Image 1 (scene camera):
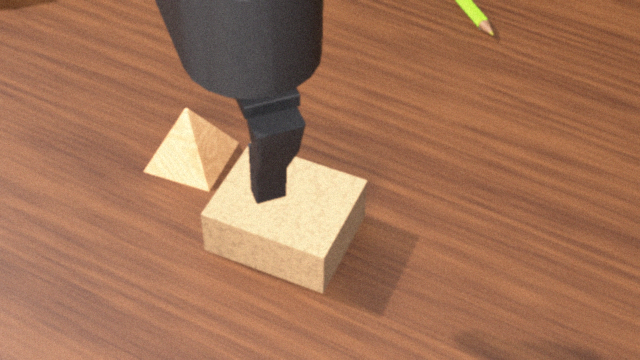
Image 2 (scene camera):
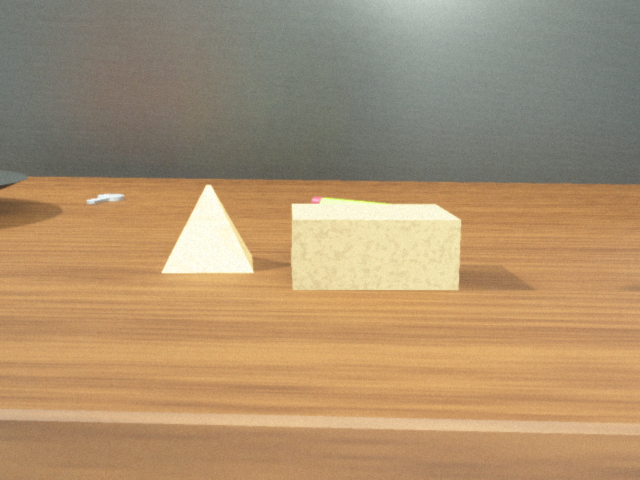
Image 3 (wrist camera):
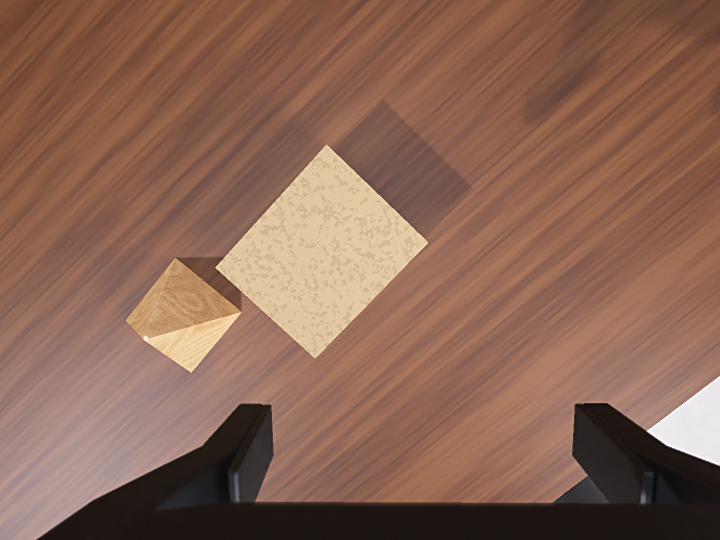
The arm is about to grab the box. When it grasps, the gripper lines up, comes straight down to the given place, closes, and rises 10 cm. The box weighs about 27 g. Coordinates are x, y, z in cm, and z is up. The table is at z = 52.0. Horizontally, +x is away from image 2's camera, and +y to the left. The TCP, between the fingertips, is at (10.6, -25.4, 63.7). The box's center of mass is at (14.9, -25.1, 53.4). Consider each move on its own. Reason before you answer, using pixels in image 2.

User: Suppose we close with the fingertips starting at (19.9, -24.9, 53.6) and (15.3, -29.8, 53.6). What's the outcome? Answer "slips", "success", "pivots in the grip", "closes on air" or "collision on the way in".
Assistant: Open fingertips: (360, 225) and (476, 240)
Their height above the table: 1.6 cm
Way in: clear.
The fingers overlap it by 1.3 cm from their tips.
They meet a corner or a slope.
That's too steep for friction to hold.
Answer: slips

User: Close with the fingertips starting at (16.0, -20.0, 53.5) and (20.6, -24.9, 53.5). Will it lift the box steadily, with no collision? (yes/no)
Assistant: Open fingertips: (254, 237) and (358, 224)
Their height above the table: 1.5 cm
Way in: clear.
The fingers overlap it by 1.4 cm from their tips.
They meet a corner or a slope.
That's too steep for friction to hold.
Answer: no

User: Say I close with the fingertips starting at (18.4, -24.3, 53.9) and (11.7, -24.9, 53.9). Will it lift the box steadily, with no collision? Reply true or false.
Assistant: Open fingertips: (349, 221) and (369, 244)
Their height above the table: 1.9 cm
Way in: clear.
The fingers overlap it by 0.9 cm from their tips.
Width at the pads: 5.5 cm
Once gripped, the pads press on it head-on.
Weight: about 27 g
Center of mass: (369, 244), 0.5 cm horizontally from the middle of where it's gripped
The pads can hold that.
Answer: true
